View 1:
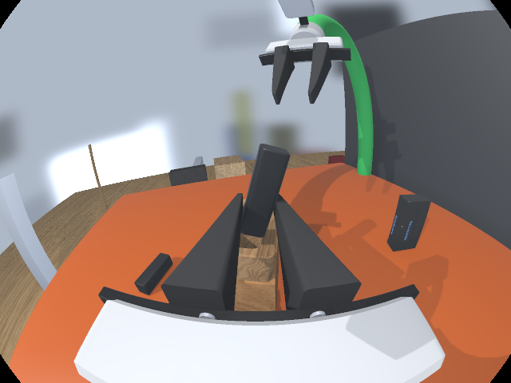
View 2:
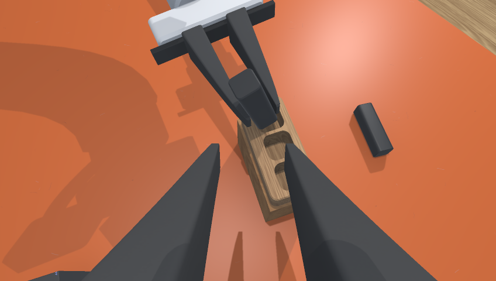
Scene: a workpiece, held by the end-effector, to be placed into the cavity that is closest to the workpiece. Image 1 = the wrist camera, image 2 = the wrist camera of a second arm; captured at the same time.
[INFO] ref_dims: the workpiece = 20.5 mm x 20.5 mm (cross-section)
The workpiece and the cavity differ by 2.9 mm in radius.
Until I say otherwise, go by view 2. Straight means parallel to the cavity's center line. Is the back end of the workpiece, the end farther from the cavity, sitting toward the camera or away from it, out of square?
Toward the camera
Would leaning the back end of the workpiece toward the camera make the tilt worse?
Yes
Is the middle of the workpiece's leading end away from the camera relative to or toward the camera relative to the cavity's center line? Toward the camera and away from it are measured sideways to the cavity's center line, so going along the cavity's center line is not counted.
toward
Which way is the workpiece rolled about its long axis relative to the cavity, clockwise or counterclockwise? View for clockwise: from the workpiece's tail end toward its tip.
counterclockwise
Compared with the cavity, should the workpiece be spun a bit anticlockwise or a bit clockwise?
clockwise
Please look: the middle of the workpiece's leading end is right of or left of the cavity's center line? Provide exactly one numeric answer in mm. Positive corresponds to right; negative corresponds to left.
-4
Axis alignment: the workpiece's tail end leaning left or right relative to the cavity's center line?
left
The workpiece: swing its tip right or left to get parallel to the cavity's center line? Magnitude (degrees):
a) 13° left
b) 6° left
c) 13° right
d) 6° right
a
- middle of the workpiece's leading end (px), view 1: [252, 229]
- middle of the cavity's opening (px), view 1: [246, 238]
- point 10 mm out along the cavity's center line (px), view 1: [245, 228]
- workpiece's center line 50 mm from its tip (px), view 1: [268, 171]
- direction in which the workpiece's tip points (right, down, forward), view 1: [-0.23, 0.89, 0.39]
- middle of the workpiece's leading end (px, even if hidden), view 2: [264, 117]
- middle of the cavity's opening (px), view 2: [268, 118]
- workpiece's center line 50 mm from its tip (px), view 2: [250, 93]
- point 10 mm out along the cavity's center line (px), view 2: [268, 113]
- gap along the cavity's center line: 9 mm
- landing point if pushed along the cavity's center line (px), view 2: [264, 121]
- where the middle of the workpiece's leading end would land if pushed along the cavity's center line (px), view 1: [252, 237]
